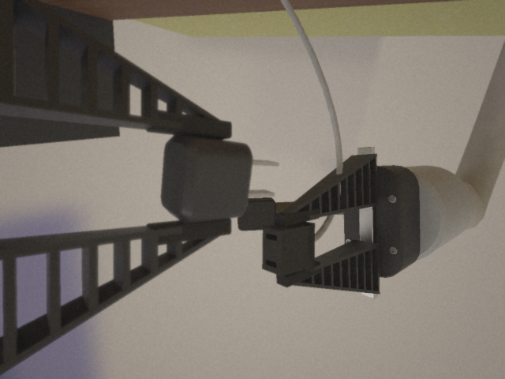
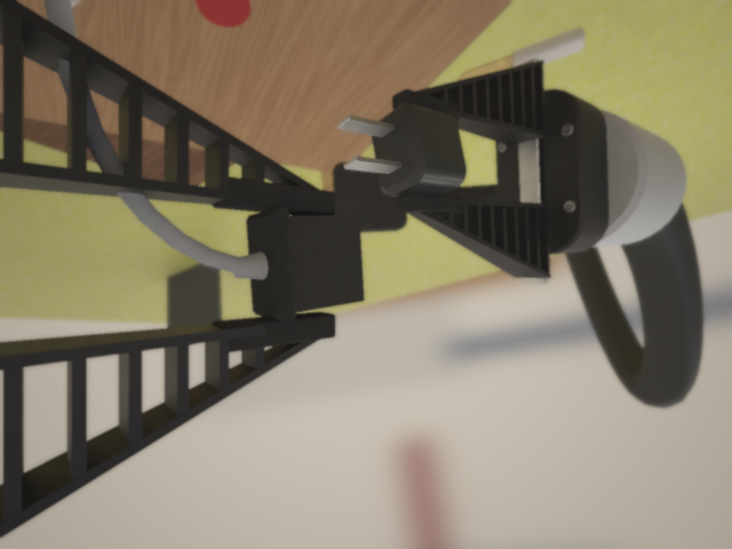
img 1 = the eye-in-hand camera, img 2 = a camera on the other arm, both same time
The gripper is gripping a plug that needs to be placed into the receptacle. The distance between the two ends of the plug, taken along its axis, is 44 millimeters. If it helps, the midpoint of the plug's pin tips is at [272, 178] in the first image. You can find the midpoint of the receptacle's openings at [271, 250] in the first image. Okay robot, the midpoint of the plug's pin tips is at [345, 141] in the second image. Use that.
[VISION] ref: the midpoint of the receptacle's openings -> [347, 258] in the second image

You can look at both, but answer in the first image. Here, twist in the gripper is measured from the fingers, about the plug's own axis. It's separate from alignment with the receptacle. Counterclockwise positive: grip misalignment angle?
-11°
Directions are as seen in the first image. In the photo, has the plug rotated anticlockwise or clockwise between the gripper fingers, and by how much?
It has rotated 11° clockwise between the fingers.
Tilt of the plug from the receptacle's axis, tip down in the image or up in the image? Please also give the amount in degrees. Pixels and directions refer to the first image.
1° up
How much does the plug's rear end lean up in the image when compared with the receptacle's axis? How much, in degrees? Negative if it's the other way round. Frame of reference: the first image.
-1
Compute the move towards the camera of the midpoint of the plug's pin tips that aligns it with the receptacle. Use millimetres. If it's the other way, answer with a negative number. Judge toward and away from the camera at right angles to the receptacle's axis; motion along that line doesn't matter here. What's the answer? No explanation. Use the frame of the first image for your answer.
-16.4
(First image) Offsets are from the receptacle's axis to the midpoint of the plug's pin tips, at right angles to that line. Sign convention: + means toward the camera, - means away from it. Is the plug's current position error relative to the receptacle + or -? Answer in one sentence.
The error is +.
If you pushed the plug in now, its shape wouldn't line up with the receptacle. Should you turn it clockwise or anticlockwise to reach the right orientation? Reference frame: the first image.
Turn it anticlockwise.
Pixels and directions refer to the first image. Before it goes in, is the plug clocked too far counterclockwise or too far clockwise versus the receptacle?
clockwise
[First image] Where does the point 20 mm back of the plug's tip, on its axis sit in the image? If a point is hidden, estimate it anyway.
[233, 178]
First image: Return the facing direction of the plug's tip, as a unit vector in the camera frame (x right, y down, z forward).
[0.77, -0.01, 0.64]
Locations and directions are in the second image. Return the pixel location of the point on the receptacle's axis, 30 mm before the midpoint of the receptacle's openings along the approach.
[424, 252]
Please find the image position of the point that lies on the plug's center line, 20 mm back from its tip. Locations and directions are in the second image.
[394, 150]
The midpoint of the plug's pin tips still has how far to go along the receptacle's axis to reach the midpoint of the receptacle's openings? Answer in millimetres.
10.2 mm
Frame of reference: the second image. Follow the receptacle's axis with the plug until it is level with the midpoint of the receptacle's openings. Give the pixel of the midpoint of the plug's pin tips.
[316, 137]
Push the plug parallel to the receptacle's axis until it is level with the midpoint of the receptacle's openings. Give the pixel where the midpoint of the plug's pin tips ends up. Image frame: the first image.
[288, 178]
